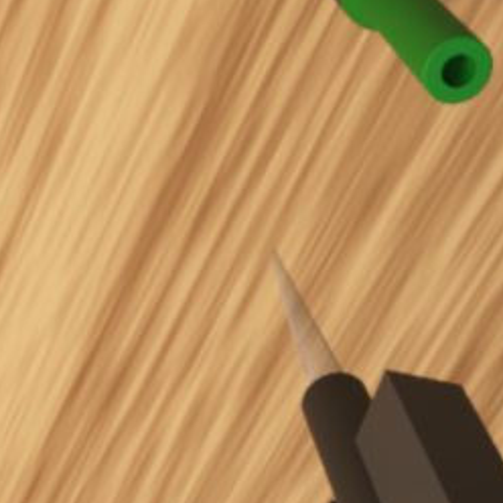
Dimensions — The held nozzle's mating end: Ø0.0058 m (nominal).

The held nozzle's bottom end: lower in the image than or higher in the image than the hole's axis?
lower

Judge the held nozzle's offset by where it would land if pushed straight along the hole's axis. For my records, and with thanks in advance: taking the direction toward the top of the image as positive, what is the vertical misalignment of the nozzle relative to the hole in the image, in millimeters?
-20 mm

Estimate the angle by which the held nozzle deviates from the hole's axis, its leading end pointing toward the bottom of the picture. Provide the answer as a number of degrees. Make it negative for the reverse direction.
0

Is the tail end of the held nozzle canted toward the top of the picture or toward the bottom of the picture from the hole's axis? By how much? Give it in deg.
0°
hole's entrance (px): (458, 71)
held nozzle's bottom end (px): (272, 251)
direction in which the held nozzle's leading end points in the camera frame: [0.00, -0.53, 0.85]
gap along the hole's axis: 34 mm
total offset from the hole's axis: 42 mm
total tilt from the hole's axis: 1°
